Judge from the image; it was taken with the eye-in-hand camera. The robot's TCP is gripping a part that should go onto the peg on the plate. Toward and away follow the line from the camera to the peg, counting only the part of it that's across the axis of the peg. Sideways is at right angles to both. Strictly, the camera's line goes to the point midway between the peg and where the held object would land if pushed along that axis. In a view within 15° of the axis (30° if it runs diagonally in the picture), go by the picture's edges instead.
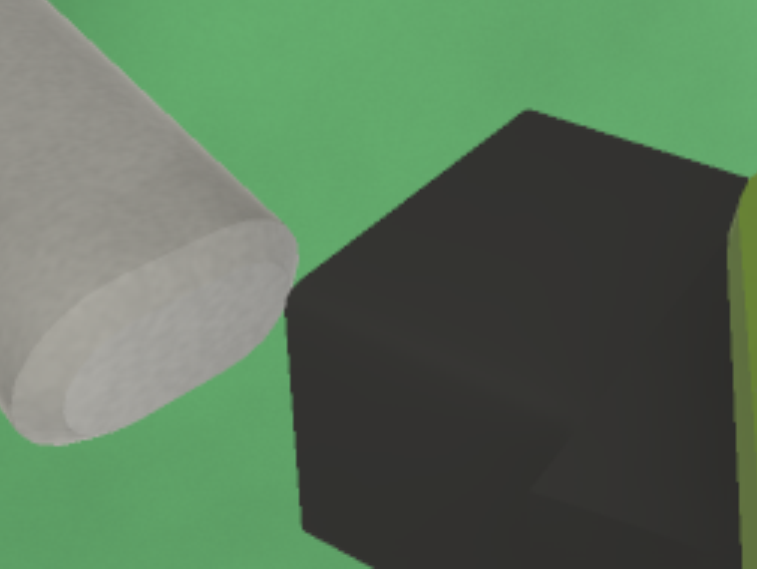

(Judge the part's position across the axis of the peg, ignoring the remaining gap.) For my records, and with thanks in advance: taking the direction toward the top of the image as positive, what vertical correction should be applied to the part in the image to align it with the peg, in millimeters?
-12.0 mm
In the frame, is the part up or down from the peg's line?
It's up from the line in the frame.
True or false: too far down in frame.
False
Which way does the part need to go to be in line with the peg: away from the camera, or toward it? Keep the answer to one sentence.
It needs to go toward the camera.
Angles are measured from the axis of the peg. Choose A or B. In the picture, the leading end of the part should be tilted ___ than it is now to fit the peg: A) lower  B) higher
B
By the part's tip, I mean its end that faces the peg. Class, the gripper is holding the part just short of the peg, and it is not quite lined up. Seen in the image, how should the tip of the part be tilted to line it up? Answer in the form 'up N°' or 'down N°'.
up 14.9°
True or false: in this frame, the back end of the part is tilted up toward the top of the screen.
True
